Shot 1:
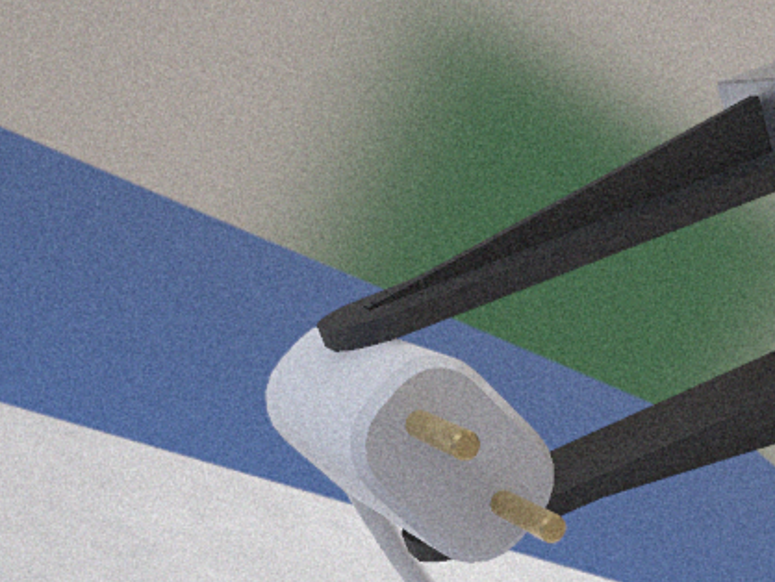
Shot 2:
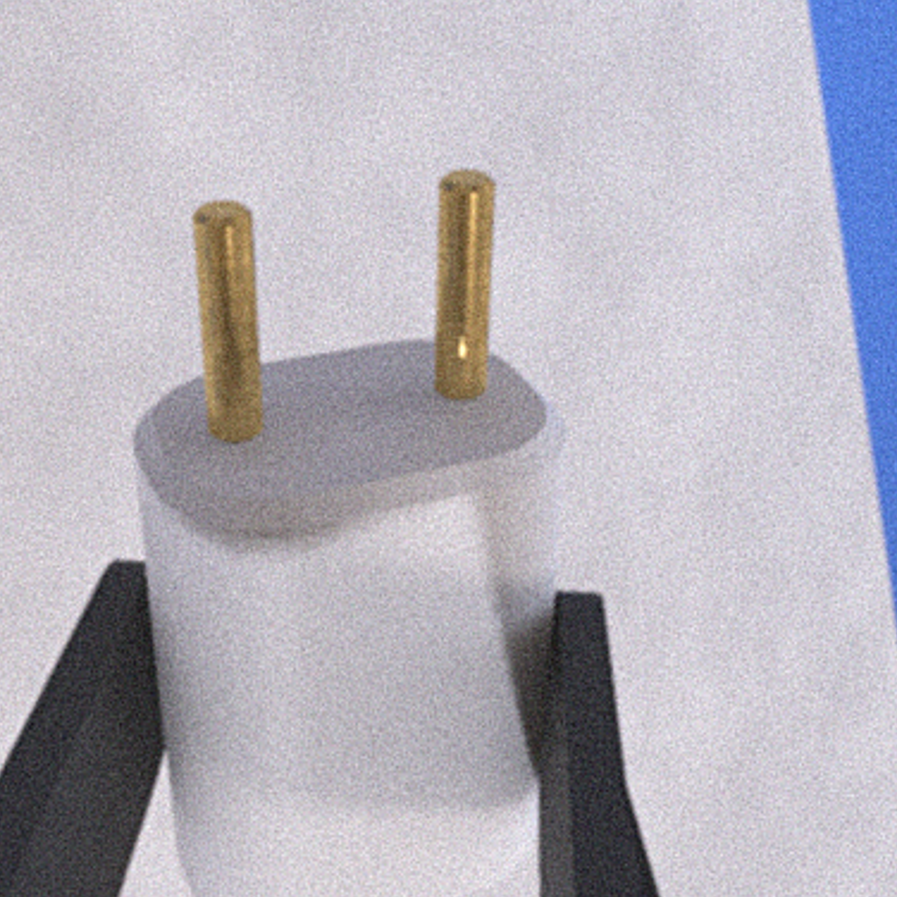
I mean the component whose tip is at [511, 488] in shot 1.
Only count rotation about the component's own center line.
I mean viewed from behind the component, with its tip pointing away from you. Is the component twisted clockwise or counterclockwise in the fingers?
clockwise
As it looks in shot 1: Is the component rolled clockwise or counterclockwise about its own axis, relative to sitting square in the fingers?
counterclockwise
